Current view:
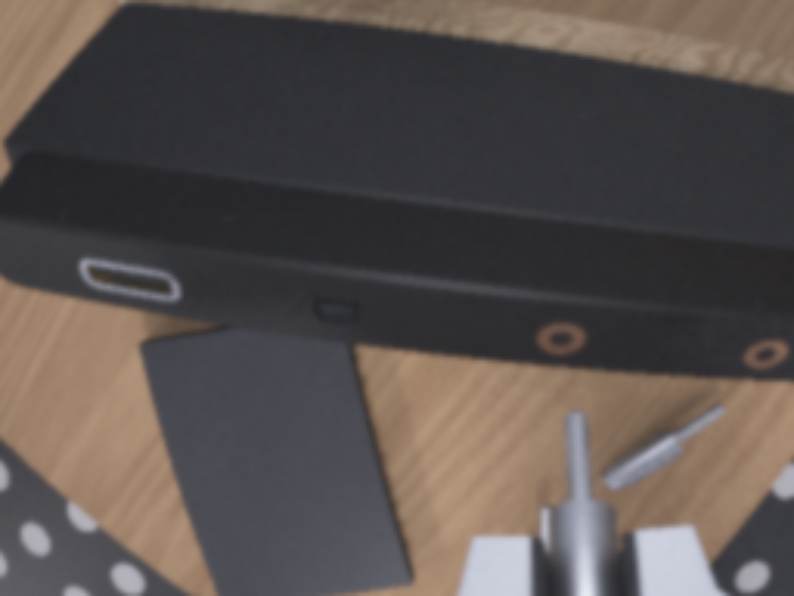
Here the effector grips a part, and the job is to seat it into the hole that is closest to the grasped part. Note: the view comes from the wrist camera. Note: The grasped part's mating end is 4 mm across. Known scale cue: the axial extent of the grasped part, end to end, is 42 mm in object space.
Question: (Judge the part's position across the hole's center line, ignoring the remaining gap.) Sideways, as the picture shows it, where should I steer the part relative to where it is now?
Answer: Further left

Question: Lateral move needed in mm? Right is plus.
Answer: -2 mm

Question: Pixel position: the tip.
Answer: (575, 415)

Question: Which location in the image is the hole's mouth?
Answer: (561, 338)

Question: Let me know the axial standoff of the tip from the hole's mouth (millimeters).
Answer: 18 mm

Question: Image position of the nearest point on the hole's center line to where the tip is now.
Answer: (564, 423)

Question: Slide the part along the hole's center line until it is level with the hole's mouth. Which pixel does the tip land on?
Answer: (571, 329)

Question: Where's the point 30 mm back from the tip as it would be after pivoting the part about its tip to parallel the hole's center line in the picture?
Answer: (585, 584)
